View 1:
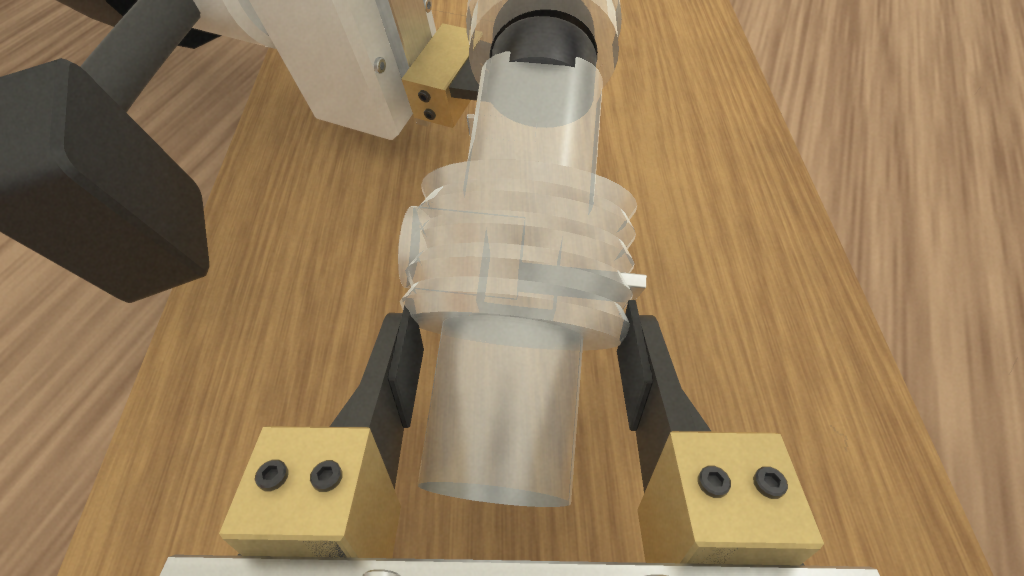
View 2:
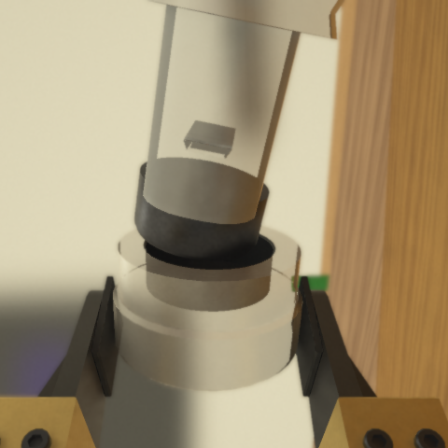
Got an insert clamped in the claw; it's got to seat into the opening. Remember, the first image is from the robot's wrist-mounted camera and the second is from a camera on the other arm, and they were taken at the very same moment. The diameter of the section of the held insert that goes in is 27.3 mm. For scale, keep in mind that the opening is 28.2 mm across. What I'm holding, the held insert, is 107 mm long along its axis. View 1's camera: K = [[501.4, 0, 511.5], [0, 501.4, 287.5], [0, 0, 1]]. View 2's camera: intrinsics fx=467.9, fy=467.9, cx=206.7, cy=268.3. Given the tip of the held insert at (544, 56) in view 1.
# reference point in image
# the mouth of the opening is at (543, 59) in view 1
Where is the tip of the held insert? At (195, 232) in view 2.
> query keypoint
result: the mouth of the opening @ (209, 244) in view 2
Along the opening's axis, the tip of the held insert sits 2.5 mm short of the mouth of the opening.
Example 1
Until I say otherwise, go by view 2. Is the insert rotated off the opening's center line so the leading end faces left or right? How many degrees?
left, 8.6°
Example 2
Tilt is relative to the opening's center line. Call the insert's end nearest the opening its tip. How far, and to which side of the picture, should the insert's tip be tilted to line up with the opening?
8.6° to the right
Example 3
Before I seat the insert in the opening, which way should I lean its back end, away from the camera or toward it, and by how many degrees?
Away from the camera, by 6.0 degrees.
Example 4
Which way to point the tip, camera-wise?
Toward the camera.
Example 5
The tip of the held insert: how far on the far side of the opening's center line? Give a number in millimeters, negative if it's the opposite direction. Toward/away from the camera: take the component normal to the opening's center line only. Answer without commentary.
0.4
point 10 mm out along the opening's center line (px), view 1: (543, 86)
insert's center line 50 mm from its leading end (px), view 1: (524, 231)
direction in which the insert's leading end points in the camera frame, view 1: [0.11, -0.95, 0.28]
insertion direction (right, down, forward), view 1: [0.02, -0.90, 0.43]
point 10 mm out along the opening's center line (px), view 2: (211, 199)
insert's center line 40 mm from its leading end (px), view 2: (232, 31)
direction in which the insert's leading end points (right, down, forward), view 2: [-0.18, 0.86, 0.47]
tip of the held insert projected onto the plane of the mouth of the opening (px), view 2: (195, 242)
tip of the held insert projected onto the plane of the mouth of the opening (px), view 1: (544, 49)
